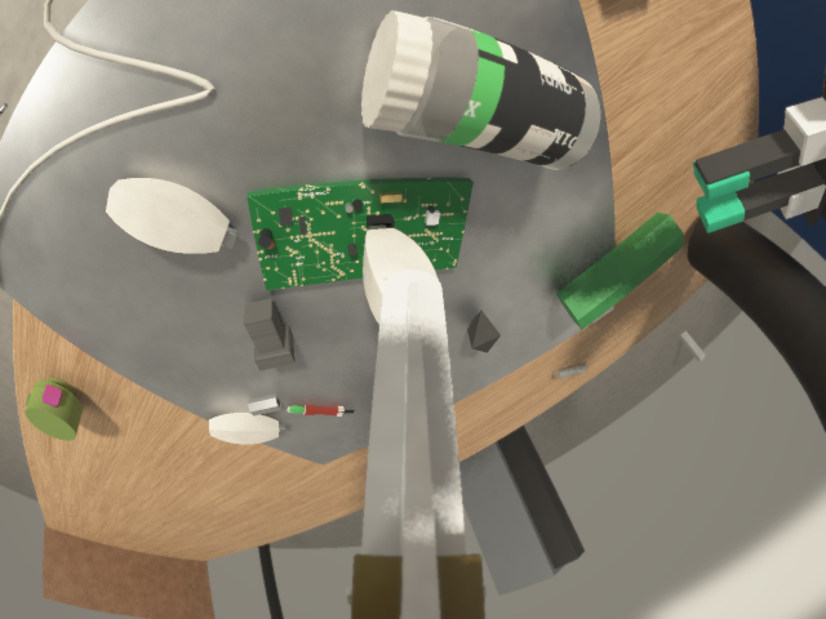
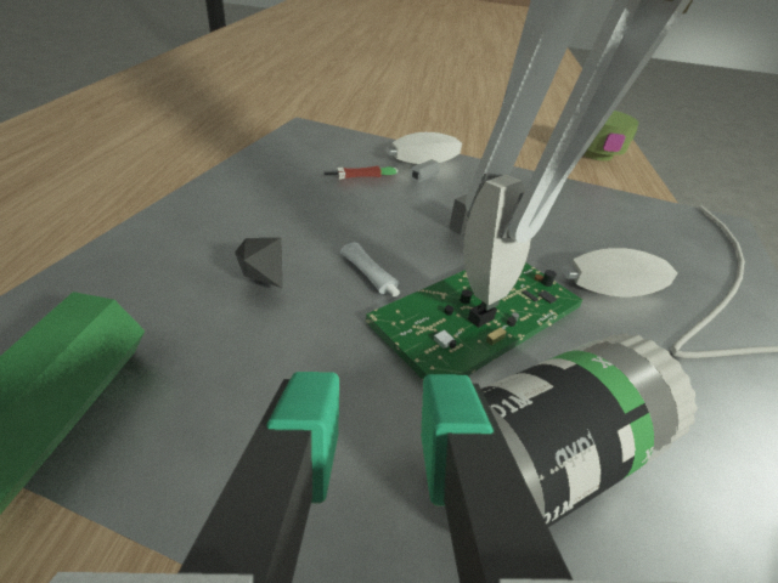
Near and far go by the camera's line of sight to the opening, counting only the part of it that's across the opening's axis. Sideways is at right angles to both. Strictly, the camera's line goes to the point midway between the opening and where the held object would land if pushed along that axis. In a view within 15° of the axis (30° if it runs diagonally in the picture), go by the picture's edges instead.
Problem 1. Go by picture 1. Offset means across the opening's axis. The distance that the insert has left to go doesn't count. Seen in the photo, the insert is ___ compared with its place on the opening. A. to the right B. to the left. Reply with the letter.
B
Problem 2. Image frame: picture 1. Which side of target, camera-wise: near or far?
Near.
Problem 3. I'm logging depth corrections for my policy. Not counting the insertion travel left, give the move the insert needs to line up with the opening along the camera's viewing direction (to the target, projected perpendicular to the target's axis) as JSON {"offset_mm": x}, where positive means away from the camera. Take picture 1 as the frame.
{"offset_mm": 2.0}
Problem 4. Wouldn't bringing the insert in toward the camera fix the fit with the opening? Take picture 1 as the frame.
No
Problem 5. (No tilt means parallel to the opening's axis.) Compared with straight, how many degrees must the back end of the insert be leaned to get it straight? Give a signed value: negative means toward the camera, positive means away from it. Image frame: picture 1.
-8°
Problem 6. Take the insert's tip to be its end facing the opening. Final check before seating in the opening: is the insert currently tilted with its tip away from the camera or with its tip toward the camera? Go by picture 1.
It is tilted with its tip 8° toward the camera.
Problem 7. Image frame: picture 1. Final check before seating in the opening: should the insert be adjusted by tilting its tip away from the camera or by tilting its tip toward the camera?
It should be adjusted by tilting its tip 8° away from the camera.
